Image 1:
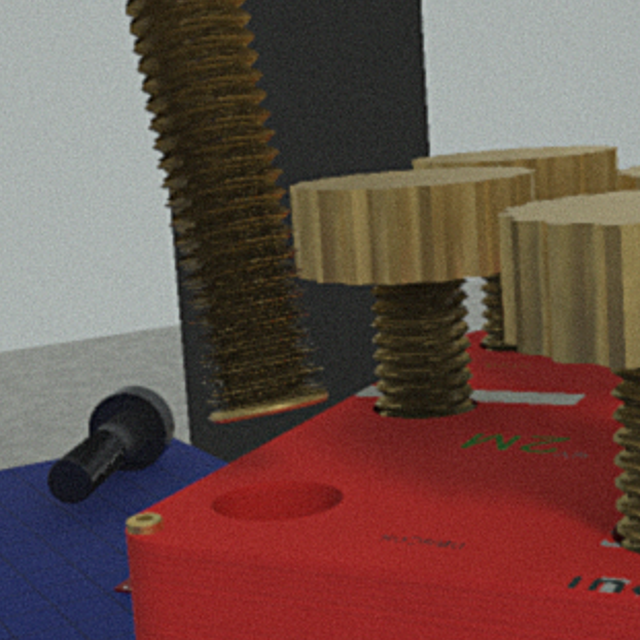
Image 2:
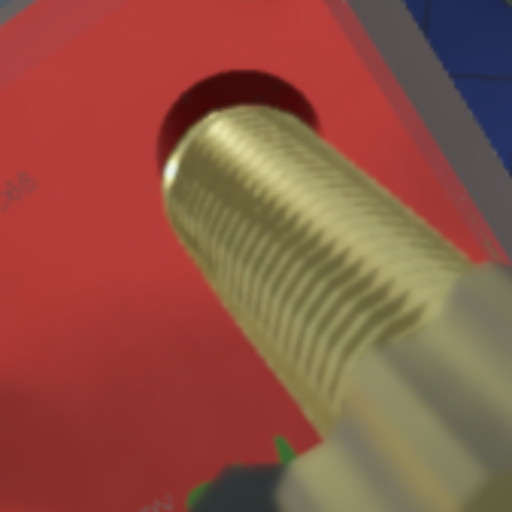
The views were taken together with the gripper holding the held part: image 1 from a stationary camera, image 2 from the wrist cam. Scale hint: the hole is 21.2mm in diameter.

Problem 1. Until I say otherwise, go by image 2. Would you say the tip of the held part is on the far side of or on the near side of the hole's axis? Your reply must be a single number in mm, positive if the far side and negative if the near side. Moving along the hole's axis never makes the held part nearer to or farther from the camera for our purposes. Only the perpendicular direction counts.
0

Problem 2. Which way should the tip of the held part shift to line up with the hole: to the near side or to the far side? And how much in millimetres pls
0 mm

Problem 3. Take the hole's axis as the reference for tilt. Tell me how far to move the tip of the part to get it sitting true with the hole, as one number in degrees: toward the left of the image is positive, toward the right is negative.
-13°

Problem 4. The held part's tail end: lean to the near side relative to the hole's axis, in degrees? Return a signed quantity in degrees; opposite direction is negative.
1

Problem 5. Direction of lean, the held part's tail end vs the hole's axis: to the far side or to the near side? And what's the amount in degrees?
Near side, 1°
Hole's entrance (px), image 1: [277, 500]
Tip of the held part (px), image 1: [269, 411]
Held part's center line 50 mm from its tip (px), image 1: [206, 104]
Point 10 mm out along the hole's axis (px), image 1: [272, 439]
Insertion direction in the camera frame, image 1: [0.07, 0.99, 0.14]
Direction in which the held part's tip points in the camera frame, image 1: [0.20, 0.98, -0.05]
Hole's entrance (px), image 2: [240, 150]
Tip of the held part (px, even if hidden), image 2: [243, 184]
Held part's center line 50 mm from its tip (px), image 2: [382, 331]
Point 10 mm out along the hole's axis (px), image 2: [242, 174]
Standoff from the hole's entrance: 15 mm
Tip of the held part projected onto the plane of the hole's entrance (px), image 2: [240, 150]
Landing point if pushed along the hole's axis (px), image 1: [276, 500]

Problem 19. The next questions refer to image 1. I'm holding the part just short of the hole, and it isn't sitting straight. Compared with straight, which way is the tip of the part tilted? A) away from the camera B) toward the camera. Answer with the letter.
B
